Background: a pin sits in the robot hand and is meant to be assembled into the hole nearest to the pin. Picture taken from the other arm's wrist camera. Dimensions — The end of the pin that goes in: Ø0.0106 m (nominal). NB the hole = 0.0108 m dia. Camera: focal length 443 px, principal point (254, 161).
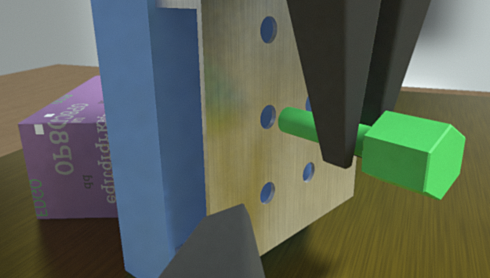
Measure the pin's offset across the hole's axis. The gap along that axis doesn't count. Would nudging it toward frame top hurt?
Yes
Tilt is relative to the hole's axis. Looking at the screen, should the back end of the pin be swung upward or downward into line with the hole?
upward
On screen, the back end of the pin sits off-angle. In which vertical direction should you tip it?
Up
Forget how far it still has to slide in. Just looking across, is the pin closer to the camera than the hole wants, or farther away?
closer
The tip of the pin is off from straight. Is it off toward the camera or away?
away
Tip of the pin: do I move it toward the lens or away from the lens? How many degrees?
Toward the lens, 8°
